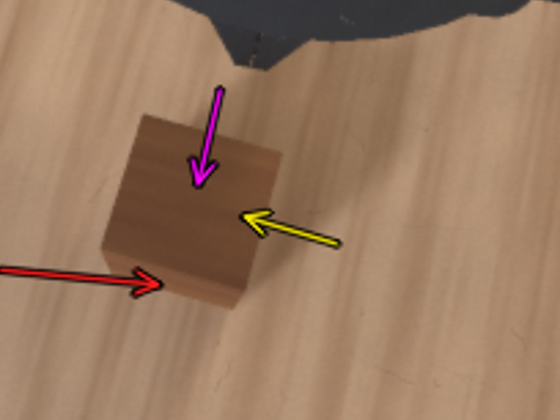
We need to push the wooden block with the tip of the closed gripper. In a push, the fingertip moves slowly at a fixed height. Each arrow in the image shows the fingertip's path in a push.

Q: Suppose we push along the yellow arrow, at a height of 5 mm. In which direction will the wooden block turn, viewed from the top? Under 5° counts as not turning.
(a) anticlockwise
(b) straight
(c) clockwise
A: a
